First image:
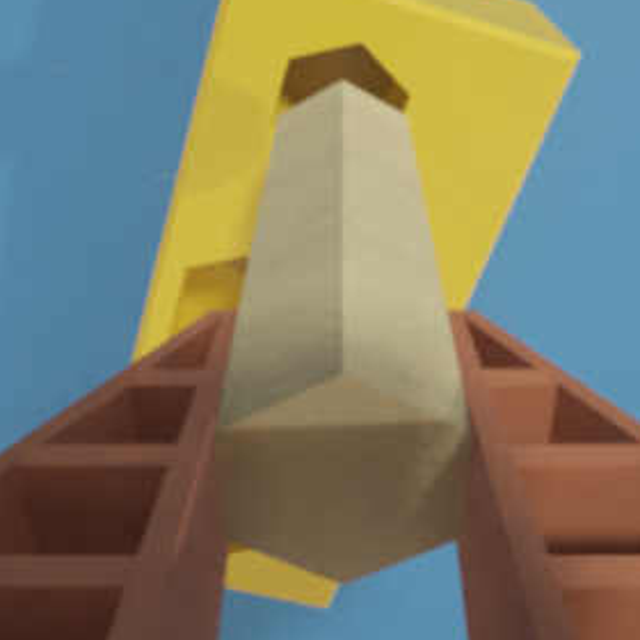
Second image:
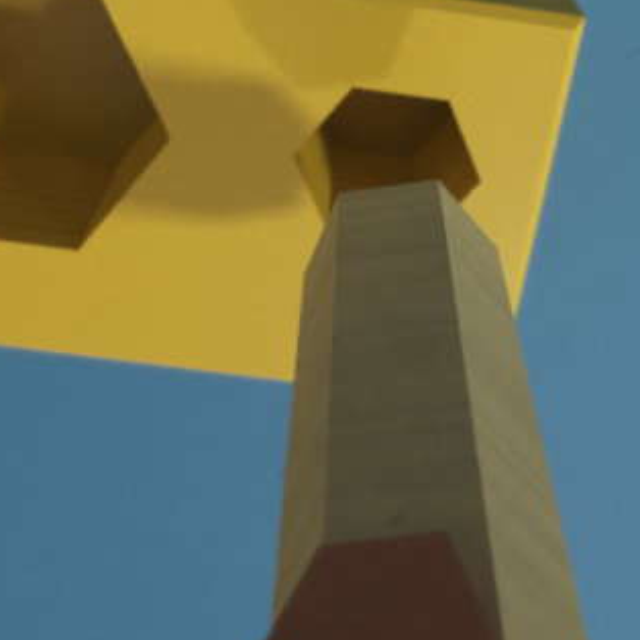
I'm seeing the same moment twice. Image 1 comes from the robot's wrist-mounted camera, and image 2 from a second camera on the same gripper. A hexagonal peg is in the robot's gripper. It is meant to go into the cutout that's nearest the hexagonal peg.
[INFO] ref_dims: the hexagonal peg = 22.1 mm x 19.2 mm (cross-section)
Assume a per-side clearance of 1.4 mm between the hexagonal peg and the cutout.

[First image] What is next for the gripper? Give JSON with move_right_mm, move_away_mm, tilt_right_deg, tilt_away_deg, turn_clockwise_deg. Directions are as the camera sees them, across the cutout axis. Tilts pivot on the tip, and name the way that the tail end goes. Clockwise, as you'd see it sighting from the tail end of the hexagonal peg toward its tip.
{"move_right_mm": -0.5, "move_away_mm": 0.8, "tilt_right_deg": 0, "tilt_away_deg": 0, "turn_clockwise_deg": 18}
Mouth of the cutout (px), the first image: [339, 110]
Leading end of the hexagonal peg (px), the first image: [342, 149]
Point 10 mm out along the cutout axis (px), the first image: [339, 130]
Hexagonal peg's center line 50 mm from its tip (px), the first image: [342, 349]
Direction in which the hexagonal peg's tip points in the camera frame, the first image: [0.00, -0.45, 0.89]
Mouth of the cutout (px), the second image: [387, 168]
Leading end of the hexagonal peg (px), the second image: [400, 261]
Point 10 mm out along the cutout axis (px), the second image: [389, 209]
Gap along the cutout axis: 20 mm
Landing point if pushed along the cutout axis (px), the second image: [394, 170]
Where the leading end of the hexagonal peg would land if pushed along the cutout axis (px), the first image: [341, 105]
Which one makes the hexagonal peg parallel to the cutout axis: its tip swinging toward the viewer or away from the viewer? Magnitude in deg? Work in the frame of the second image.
Toward, 0.1°
